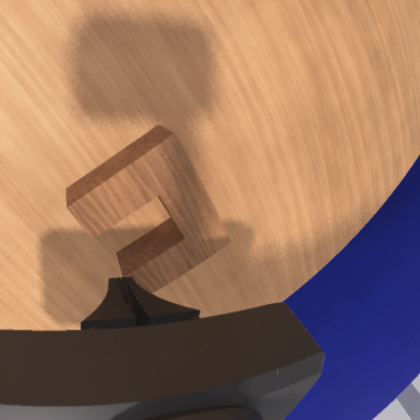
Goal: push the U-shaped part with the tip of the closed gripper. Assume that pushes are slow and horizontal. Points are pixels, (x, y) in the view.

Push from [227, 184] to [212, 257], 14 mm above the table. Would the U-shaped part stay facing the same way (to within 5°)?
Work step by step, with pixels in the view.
In the view, it goes mostly down.
The center of mass is at [157, 212].
The push's line passes right of the center of mass.
Pushing down, right of the center of mass, turns it clockwise.
Answer: No
